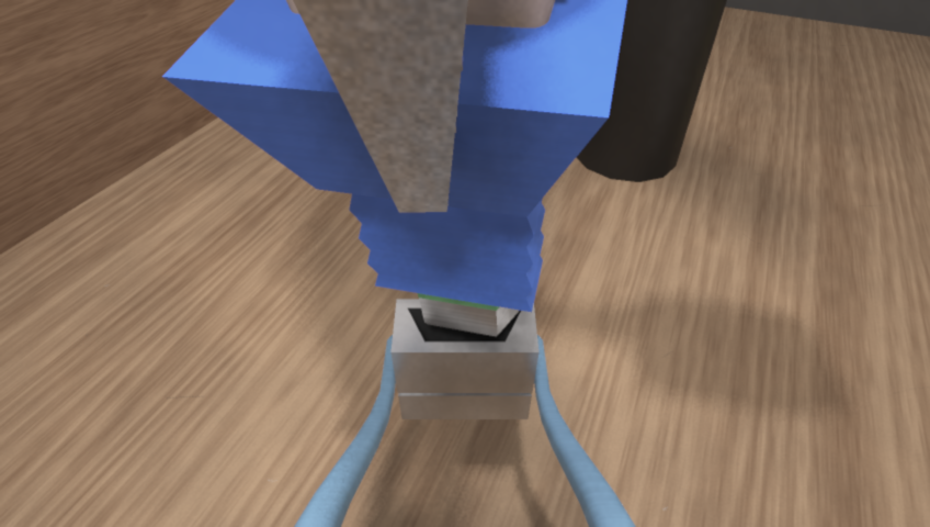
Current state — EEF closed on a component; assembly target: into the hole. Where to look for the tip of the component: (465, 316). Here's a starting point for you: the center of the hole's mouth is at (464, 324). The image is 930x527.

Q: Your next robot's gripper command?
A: Swing the component's back end 4 degrees to the right and 5 degrees away from the viewer, pivoting on its tip. Roll it 14 degrees anticlockwise, as seen from its back end. Then guide it straight in.
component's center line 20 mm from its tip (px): (457, 263)
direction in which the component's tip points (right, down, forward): [0.08, 0.62, 0.78]
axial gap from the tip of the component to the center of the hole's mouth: 3.1 mm
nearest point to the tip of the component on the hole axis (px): (464, 316)
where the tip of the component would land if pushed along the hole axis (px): (465, 324)
